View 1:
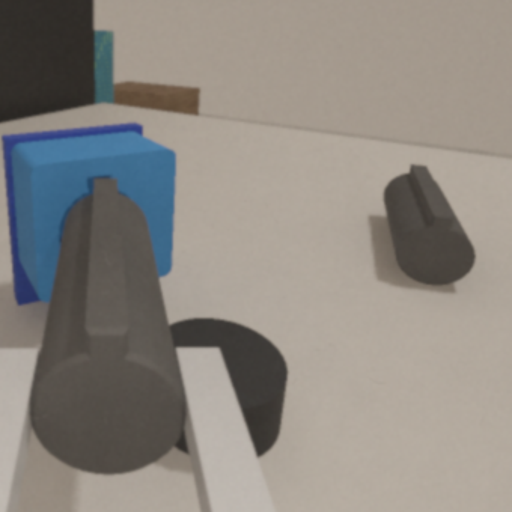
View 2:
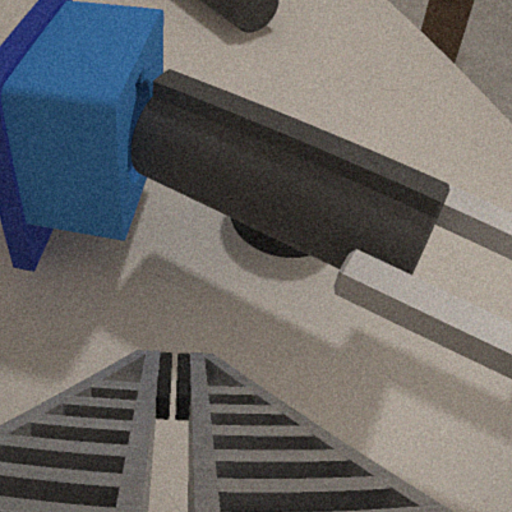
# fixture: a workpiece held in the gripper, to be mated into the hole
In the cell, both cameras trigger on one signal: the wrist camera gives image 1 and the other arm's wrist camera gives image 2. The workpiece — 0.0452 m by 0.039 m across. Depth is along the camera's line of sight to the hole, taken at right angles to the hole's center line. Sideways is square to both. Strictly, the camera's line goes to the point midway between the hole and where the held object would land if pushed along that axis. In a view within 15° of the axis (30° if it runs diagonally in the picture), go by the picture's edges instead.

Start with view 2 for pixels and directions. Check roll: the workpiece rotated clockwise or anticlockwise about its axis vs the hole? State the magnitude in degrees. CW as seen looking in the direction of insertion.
0°
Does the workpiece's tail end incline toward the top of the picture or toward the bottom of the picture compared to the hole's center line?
down
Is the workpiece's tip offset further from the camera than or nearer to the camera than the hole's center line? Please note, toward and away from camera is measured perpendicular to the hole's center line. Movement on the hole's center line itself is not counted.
nearer
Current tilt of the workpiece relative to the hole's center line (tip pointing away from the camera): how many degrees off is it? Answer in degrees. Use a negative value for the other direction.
18
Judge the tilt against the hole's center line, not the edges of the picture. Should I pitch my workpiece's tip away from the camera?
No.
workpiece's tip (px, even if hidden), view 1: (106, 230)
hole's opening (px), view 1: (100, 229)
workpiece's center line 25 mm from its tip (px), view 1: (106, 255)
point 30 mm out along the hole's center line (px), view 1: (126, 256)
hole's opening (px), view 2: (141, 131)
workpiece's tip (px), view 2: (158, 128)
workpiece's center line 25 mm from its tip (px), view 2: (212, 151)
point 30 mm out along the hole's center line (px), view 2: (215, 141)
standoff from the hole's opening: 7.0 mm
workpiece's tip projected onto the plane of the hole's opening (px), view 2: (141, 125)
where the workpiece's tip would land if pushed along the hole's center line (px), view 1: (100, 224)
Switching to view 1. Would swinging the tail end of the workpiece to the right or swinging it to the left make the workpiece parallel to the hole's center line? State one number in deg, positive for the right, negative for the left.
17
